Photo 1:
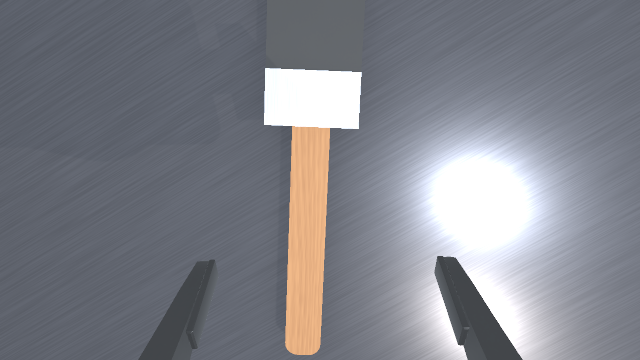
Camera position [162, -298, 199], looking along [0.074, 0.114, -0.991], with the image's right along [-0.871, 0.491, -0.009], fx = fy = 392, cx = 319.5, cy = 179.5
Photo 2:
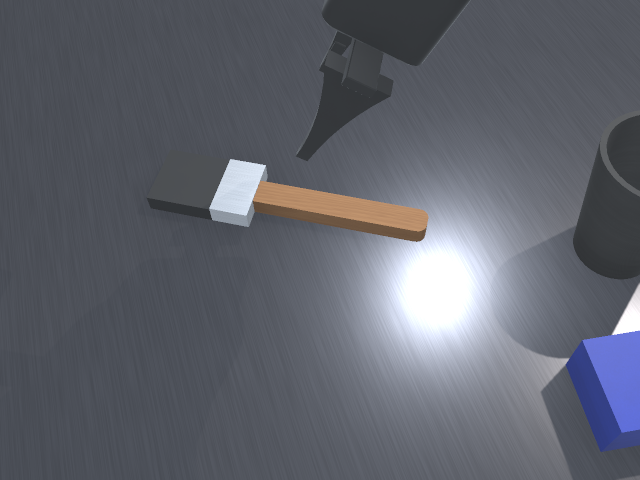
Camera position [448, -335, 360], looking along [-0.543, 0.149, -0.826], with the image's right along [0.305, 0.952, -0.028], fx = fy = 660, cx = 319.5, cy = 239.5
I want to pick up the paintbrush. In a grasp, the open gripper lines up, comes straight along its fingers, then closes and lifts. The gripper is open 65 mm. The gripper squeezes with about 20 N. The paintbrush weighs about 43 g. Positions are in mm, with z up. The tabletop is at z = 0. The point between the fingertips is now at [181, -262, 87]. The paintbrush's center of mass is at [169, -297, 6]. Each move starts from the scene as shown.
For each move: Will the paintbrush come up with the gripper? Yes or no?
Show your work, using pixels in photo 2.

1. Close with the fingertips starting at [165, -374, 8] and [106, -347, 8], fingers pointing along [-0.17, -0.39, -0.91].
Open fingertips: [150, 219] and [172, 147]
Their height above the table: 8 mm
Way in: clear.
The fingers overlap it by 6 mm from their tips.
Width at the pads: 44 mm
Once gripped, the pads press on it head-on.
Weight: about 43 g
Center of mass: [262, 196]
The pads can hold that.
Answer: Yes

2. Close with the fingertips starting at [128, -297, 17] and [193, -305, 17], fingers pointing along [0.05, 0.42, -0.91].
Open fingertips: [246, 144] and [259, 217]
Their height above the table: 17 mm
Way in: clear.
Between the pads: nothing. They close 2 mm short of it.
Answer: No

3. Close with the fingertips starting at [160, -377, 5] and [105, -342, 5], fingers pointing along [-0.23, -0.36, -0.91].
Open fingertips: [144, 218] and [180, 148]
Their height above the table: 5 mm
Way in: clear.
The fingers overlap it by 9 mm from their tips.
Width at the pads: 44 mm
Once gripped, the pads press on it head-on.
Weight: about 43 g
Center of mass: [262, 196]
The pads can hold that.
Answer: Yes

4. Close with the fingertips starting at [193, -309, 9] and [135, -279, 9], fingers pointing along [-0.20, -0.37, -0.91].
Open fingertips: [253, 225] and [275, 152]
Their height above the table: 9 mm
Way in: clear.
The fingers overlap it by 4 mm from their tips.
Width at the pads: 17 mm
Once gripped, the pads press on it head-on.
Weight: about 43 g
Center of mass: [262, 196]
The pads can hold that.
Answer: Yes

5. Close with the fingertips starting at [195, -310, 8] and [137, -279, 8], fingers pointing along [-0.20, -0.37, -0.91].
Open fingertips: [253, 229] and [275, 155]
Their height above the table: 8 mm
Way in: clear.
The fingers overlap it by 6 mm from their tips.
Width at the pads: 17 mm
Once gripped, the pads press on it head-on.
Weight: about 43 g
Center of mass: [262, 196]
The pads can hold that.
Answer: Yes
